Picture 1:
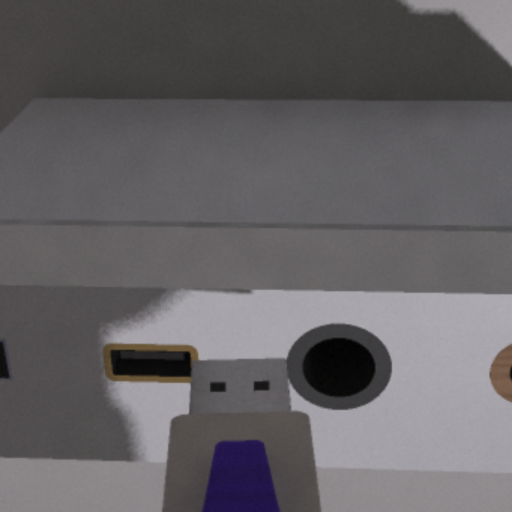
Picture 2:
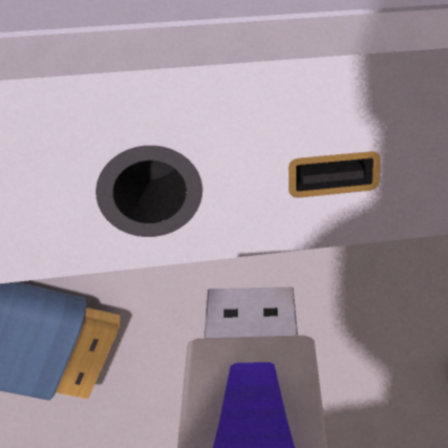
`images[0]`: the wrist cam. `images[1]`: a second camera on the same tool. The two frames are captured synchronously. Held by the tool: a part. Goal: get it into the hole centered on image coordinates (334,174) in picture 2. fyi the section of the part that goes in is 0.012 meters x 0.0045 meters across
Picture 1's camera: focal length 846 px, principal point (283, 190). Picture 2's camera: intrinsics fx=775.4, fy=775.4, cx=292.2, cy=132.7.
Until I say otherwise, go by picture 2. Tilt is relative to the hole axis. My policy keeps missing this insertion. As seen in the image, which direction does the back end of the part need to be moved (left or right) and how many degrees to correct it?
Right, 6 degrees
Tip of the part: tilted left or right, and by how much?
Right by 6°
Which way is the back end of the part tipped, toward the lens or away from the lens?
Toward the lens
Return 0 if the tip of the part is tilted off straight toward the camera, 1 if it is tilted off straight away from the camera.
1
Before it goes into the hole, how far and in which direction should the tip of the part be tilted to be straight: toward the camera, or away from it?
2° toward the camera
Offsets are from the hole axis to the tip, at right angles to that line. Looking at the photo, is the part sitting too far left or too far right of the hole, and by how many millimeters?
Too far left, 17 mm
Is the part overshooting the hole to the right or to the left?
left
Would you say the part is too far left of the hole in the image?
Yes
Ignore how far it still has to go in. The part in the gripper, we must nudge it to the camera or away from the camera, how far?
To the camera, 6 mm.
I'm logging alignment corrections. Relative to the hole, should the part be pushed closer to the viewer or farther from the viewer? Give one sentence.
It should be pushed closer to the viewer.
